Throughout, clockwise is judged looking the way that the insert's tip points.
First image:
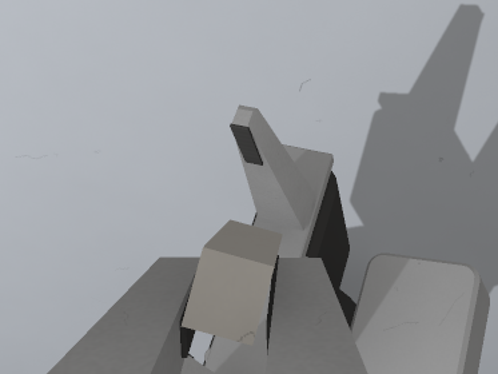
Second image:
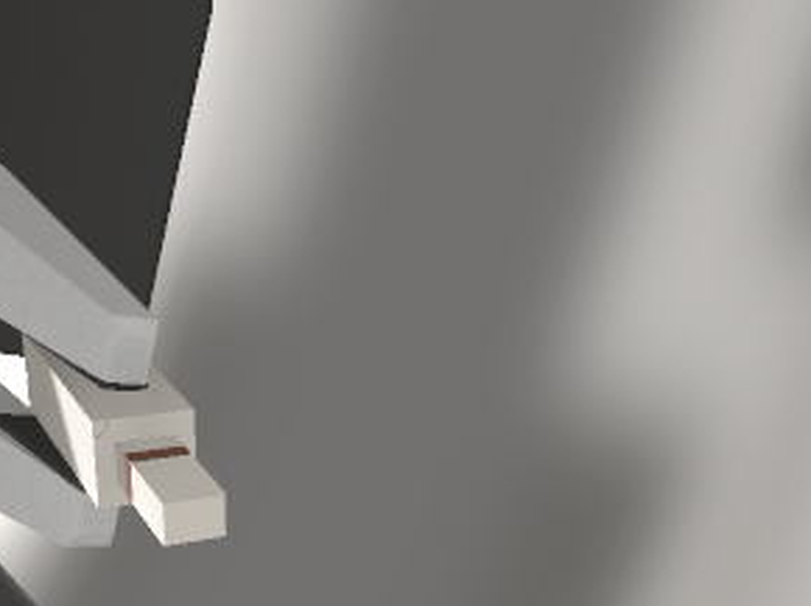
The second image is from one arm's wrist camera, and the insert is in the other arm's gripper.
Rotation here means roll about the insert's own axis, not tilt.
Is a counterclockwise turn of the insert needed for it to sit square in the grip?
yes
